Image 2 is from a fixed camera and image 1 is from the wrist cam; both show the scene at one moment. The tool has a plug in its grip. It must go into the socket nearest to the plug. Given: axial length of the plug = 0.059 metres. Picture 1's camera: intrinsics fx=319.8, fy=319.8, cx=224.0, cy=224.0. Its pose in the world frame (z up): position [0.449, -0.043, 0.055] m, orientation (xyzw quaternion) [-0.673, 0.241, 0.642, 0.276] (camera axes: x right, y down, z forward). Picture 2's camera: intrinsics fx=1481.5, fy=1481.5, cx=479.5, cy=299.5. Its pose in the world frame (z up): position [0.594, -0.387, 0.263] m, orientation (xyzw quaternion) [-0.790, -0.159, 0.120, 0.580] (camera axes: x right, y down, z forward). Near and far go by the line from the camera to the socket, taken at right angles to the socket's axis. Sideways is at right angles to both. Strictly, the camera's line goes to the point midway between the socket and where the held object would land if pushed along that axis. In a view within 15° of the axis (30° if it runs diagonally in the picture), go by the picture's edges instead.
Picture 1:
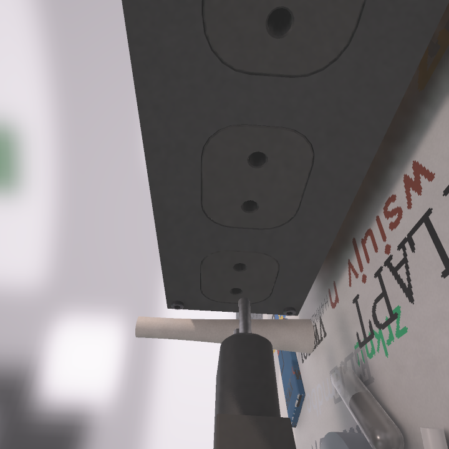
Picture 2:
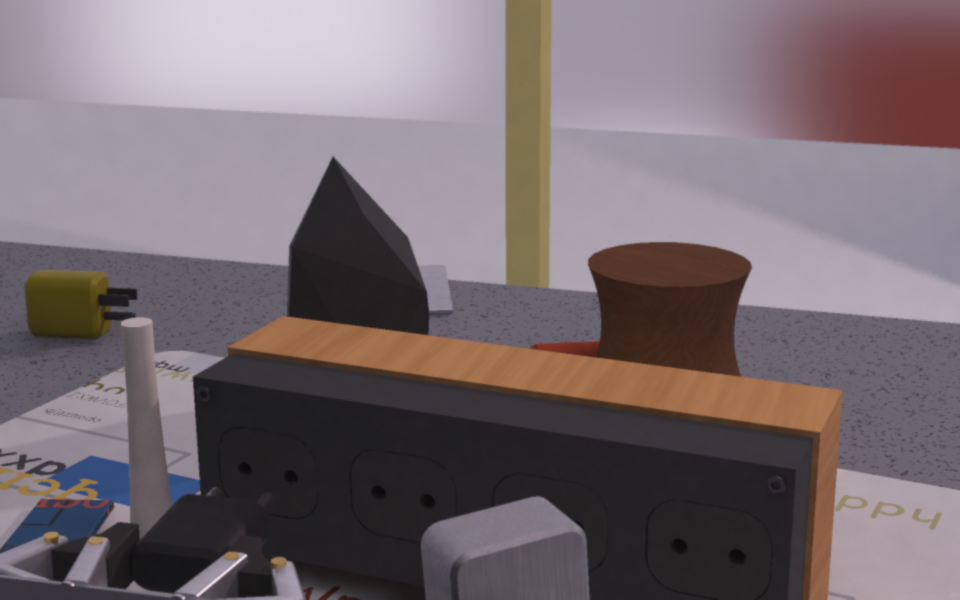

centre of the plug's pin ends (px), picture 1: [241, 316]
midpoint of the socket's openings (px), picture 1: [238, 280]
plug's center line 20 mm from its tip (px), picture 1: [242, 362]
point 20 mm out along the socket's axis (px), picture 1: [238, 323]
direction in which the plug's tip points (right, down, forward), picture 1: [0.02, -0.58, 0.81]
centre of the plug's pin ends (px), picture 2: [242, 494]
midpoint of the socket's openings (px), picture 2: [267, 473]
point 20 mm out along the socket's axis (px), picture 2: [237, 494]
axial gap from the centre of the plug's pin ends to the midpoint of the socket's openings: 16.9 mm
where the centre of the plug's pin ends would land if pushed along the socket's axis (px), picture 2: [267, 476]
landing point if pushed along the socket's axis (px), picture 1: [241, 280]
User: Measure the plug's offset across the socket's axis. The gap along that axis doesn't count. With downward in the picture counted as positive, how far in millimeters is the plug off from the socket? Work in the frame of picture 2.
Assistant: +1.0 mm
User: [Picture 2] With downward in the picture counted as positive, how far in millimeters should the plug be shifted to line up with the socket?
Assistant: -1.0 mm
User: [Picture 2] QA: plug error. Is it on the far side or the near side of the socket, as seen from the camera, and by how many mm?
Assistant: Far side, 0.9 mm
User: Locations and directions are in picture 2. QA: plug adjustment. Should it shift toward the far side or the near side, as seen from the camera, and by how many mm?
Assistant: Near side, 0.9 mm
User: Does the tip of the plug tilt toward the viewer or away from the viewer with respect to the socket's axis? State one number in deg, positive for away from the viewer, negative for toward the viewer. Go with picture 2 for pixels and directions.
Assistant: 9
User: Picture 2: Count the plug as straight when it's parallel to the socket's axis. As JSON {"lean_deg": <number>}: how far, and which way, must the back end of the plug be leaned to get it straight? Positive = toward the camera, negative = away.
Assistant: {"lean_deg": -9}
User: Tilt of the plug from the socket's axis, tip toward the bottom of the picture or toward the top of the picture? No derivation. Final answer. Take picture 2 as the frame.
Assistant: up
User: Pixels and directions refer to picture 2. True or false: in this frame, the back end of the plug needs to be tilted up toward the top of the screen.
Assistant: True
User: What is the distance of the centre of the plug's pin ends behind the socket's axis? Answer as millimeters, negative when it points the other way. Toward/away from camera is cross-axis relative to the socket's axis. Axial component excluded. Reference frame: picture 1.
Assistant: 0.2
